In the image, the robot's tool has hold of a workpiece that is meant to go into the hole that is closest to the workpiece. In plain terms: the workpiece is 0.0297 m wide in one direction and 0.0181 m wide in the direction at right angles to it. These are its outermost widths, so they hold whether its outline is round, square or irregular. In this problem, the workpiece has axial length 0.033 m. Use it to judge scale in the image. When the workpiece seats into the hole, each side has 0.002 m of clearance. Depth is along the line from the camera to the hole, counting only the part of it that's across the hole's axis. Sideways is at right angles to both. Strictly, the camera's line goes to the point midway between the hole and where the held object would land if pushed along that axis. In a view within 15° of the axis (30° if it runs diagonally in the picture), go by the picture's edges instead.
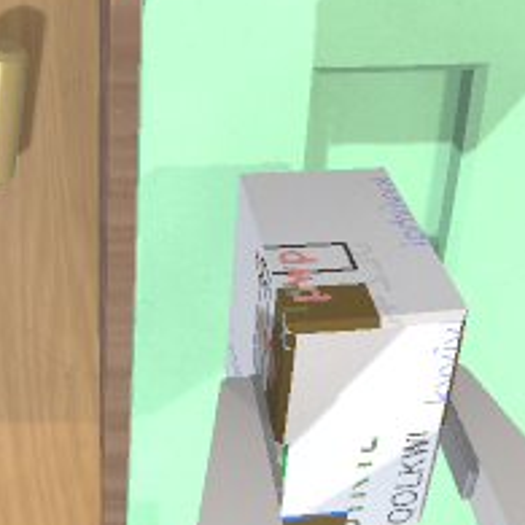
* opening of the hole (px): (388, 185)
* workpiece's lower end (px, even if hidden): (301, 271)
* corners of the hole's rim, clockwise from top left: (322, 78), (477, 73), (444, 279), (300, 288)
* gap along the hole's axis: 0.0151 m
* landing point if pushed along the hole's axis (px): (282, 210)
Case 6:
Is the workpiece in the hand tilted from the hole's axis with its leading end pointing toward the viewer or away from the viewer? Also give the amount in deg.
away, 1 degree
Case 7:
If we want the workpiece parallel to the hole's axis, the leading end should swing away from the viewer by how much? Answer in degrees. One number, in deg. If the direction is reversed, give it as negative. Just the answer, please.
-1
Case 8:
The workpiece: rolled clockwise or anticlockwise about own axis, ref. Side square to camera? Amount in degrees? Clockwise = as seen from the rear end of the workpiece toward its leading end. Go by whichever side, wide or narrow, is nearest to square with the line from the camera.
clockwise, 22 degrees
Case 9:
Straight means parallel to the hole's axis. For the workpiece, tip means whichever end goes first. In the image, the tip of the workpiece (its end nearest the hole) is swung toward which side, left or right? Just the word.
left
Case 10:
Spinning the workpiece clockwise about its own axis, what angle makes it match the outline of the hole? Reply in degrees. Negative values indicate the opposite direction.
0
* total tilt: 2 degrees
